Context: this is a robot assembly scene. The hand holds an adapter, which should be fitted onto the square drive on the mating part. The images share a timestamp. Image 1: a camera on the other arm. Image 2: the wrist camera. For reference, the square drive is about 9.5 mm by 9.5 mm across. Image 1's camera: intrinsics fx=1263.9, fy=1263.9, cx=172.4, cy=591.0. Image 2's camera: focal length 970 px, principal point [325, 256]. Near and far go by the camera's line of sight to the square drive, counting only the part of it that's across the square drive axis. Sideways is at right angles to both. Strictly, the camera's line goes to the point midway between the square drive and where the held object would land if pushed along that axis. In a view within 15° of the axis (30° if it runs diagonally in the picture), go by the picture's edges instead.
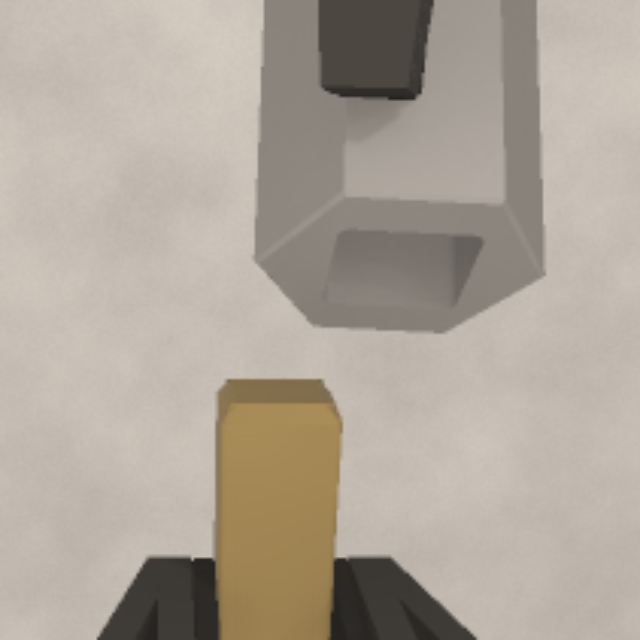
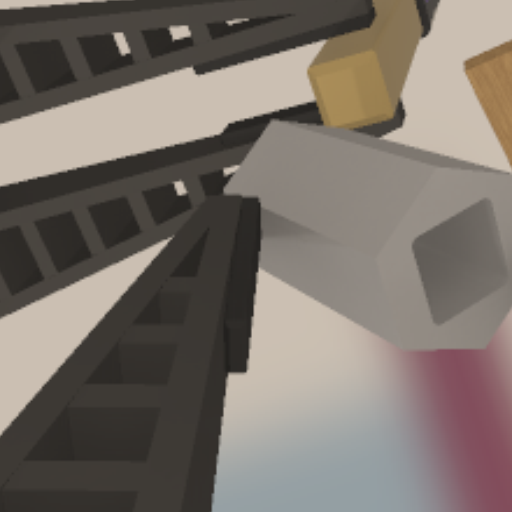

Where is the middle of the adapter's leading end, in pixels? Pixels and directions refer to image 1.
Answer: [399, 271]
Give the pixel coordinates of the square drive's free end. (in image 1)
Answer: [277, 391]
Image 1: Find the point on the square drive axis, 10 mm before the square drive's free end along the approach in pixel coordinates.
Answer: [282, 264]
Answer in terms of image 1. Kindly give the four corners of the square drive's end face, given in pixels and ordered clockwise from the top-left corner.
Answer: [226, 377], [321, 377], [332, 405], [230, 405]
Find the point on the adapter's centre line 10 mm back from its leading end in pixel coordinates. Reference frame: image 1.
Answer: [399, 149]
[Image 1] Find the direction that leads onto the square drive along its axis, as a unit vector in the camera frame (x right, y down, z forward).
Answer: [0.00, 0.90, 0.43]
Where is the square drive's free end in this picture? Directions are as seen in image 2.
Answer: [348, 96]
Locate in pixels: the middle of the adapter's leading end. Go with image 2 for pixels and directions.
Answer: [296, 194]
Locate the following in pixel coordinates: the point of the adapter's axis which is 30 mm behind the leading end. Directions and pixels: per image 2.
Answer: [442, 253]
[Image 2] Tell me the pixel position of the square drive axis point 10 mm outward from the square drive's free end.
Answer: [336, 121]
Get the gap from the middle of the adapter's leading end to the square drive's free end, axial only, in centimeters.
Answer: 1.09 cm
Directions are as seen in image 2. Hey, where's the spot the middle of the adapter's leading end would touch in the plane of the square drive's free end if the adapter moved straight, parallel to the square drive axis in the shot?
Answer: [312, 162]
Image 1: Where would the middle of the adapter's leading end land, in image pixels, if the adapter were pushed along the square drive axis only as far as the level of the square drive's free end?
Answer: [388, 420]
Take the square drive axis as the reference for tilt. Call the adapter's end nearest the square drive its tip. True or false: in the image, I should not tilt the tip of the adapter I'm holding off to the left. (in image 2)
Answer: True
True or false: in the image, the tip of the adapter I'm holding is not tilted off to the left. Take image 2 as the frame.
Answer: False
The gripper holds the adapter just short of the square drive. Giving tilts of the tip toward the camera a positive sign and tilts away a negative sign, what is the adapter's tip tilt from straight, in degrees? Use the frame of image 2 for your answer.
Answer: -29°
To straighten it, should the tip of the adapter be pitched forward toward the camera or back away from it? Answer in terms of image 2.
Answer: The tip should be pitched forward toward the camera.
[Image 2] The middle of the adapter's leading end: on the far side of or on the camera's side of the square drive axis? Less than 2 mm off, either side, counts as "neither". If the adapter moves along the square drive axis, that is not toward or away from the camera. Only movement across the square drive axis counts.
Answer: far side
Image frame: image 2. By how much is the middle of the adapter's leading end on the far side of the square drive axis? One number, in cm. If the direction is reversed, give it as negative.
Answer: 1.08
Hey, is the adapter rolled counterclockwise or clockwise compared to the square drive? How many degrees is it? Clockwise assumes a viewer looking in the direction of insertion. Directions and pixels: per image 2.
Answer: clockwise, 1°
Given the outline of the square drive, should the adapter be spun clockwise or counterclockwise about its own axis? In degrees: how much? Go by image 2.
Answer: counterclockwise, 1°
